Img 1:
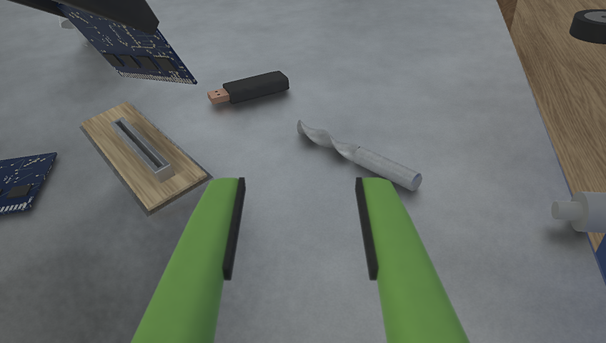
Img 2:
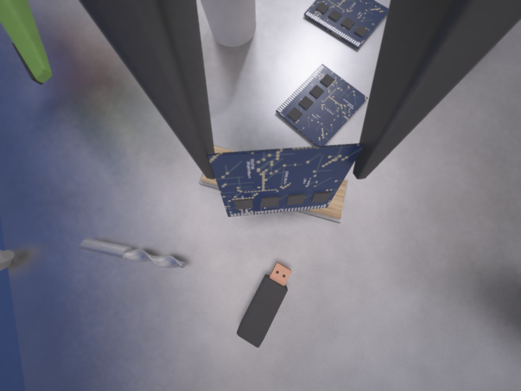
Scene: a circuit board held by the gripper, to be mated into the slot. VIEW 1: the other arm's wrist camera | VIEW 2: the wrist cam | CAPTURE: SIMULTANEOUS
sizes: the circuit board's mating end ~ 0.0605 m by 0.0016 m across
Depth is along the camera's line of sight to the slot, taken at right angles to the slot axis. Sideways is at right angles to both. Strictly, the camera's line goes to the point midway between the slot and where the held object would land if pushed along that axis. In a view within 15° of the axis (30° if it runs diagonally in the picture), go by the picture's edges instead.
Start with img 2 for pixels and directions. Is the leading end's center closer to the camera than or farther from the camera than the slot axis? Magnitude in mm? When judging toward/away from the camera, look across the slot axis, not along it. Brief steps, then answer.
Img 2: leading end at (278, 211), slot at (260, 173)
Img 1: leading end at (157, 79), slot at (137, 141)
Let g be the gap along the axis, d the offset away from img 2's camera, and s the offset to the right in img 2
s ≈ 14.1 mm
In img 2 it looks -23.3 mm out along the axis: 0.39 g + 0.91 d - 0.12 s = -23.3
In img 1 it looks 26.5 mm out along the axis: 0.87 g - 0.15 d + 0.46 s = 26.5
Solving: g = 17.6 mm, d = -31.3 mm
So: 31.3 mm closer
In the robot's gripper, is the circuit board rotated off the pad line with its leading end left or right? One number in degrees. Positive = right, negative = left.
-1
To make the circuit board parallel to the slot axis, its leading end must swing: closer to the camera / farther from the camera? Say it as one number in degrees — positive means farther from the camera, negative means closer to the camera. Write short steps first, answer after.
If it were straight, the circuit board would be seen about 12° from end-on
It's seen about 29° from end-on
Its tail end leans 29 - 12 = 17° farther from the camera, so its leading end points closer to the camera
So: 17
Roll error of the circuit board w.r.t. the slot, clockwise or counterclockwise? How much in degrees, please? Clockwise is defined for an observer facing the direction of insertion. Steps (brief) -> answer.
Across its leading end, its midline runs from (229, 215) to (325, 206)
Matched to the slot, that would run from (233, 199) to (326, 223)
So it's rolled about 22° counterclockwise
So: 22 degrees counterclockwise
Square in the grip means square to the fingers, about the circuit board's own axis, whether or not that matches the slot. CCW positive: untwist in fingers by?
-6°
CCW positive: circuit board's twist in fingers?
+6°
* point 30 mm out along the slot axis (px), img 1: (111, 92)
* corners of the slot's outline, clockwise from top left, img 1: (115, 122), (119, 120), (163, 164), (157, 167)
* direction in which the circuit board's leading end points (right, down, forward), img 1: [0.33, 0.53, 0.78]
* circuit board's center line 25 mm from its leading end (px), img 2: (282, 187)
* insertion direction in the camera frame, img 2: [-0.01, 0.28, 0.96]
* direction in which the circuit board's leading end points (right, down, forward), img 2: [-0.02, 0.55, 0.83]
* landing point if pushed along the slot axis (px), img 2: (276, 216)
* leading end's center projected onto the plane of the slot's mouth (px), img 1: (169, 106)
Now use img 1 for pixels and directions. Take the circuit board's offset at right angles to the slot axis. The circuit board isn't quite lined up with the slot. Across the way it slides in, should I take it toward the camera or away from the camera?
toward
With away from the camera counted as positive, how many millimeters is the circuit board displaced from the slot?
24.4 mm
